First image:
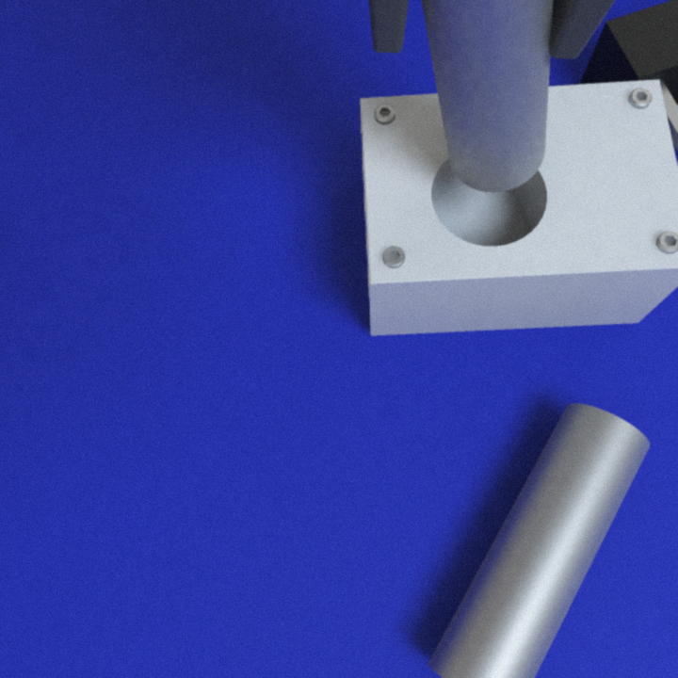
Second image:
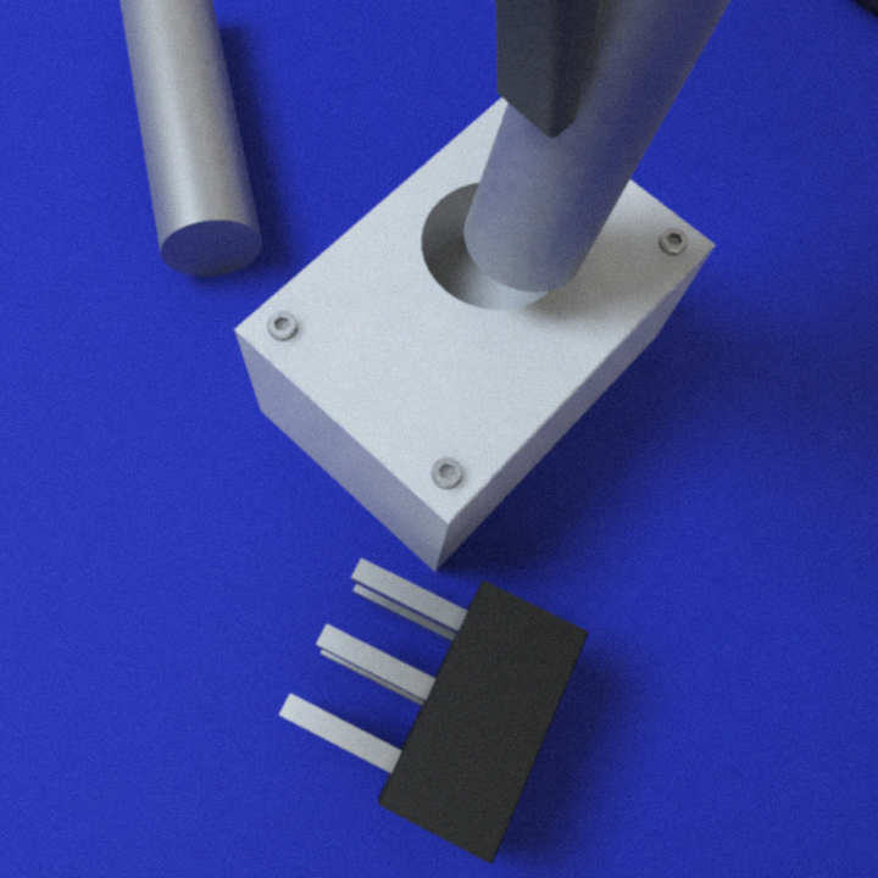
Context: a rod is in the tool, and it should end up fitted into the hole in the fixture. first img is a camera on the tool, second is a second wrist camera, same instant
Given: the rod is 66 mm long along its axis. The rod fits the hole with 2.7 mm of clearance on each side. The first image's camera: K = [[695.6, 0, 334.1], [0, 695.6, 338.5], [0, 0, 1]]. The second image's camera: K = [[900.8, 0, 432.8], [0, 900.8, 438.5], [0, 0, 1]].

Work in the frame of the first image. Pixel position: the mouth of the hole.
(488, 194)
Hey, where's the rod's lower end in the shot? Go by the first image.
(496, 150)
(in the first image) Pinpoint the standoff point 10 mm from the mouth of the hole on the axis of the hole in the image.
(496, 169)
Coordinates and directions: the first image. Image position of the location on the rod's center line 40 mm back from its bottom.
(487, 8)
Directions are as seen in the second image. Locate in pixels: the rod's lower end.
(524, 241)
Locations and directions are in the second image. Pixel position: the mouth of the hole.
(495, 244)
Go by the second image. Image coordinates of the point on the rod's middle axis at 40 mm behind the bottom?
(620, 30)
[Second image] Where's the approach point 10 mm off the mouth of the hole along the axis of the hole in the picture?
(502, 209)
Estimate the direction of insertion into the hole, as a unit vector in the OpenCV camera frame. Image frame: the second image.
[-0.06, 0.34, 0.94]
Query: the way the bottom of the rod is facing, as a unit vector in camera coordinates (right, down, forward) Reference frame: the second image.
[-0.20, 0.45, 0.87]
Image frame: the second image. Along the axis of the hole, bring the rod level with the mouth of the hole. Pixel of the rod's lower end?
(516, 267)
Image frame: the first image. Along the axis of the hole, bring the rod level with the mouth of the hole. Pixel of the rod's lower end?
(490, 171)
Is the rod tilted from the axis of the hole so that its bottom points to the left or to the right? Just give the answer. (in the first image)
Right
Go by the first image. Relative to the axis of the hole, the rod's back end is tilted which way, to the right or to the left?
Left
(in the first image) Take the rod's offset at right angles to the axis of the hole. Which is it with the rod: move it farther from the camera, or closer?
Move it closer to the camera, 6 mm.
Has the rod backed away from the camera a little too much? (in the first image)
Yes
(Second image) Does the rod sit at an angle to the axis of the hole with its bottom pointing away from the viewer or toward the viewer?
Toward
